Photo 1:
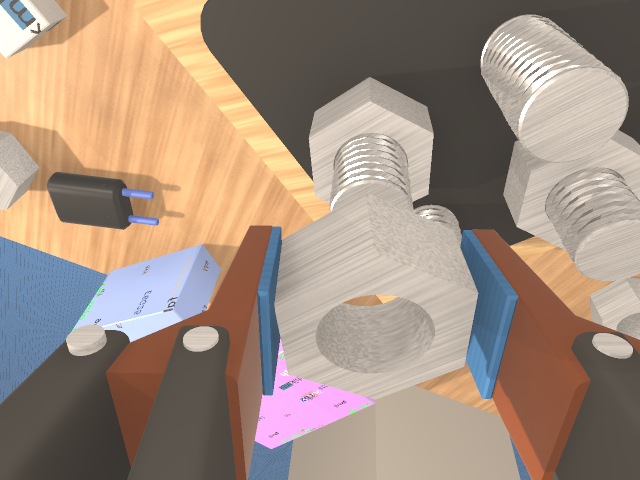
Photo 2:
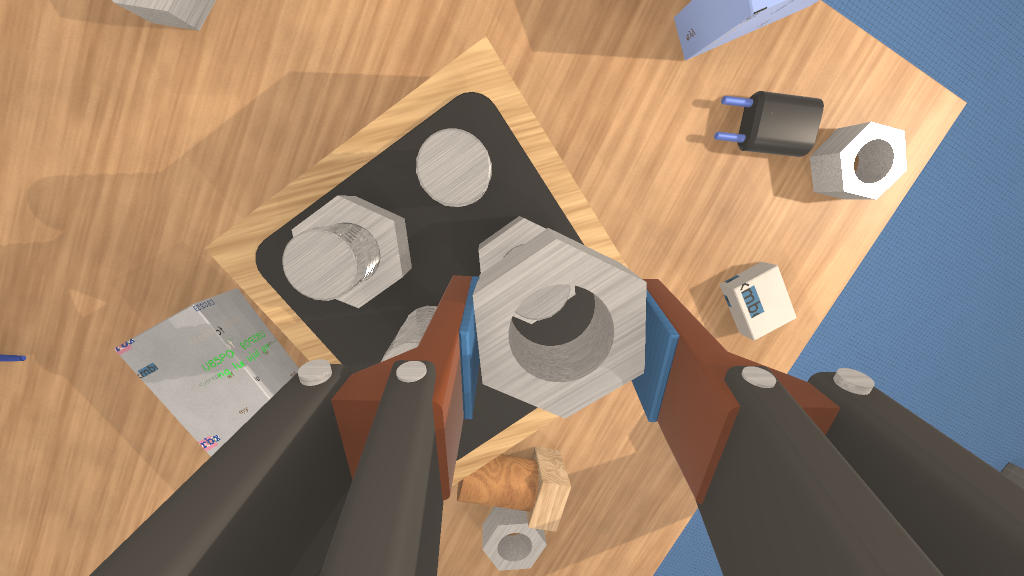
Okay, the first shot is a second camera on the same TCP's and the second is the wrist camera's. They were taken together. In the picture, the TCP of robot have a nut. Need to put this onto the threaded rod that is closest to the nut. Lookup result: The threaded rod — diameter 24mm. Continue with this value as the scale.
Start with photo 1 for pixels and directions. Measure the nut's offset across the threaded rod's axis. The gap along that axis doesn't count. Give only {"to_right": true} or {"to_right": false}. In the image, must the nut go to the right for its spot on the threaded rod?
{"to_right": true}
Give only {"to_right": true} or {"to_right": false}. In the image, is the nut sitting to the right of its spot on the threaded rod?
{"to_right": false}
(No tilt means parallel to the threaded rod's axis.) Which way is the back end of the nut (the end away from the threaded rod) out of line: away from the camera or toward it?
Toward it
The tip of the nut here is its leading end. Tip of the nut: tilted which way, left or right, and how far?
4.7° to the left
